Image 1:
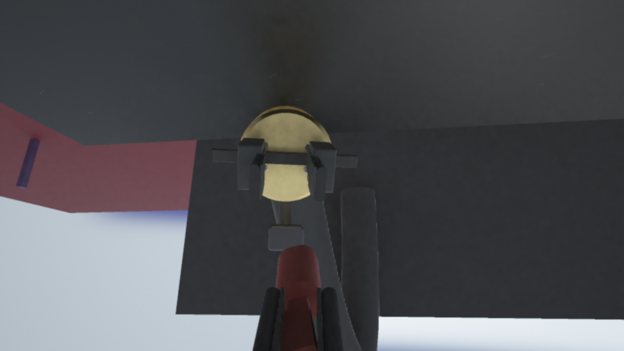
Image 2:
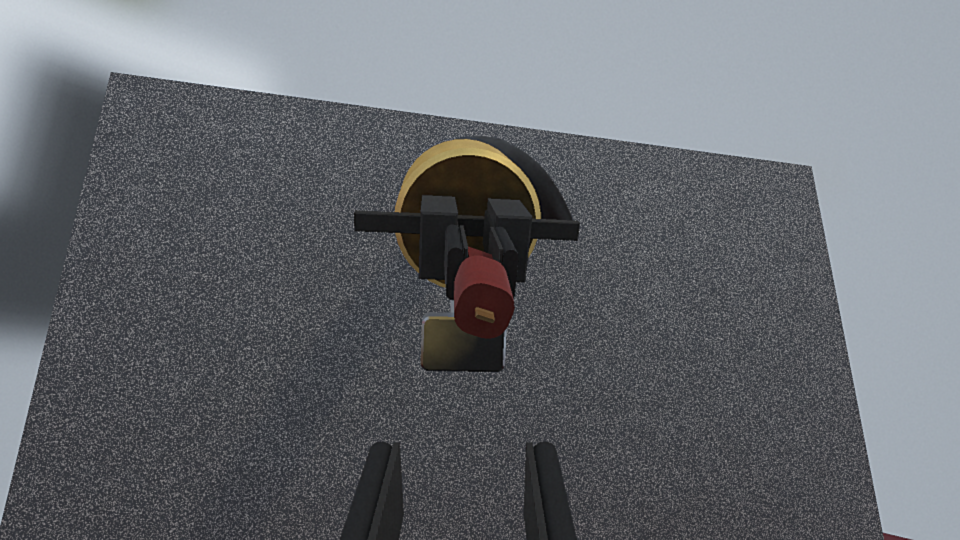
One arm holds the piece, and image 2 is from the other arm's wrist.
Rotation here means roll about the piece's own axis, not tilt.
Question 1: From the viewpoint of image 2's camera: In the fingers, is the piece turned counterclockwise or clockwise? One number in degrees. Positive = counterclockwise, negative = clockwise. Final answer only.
-16
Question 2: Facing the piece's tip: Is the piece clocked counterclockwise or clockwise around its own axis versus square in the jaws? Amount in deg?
clockwise, 16°
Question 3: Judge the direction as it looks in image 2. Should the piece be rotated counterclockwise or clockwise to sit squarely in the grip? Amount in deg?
counterclockwise, 16°
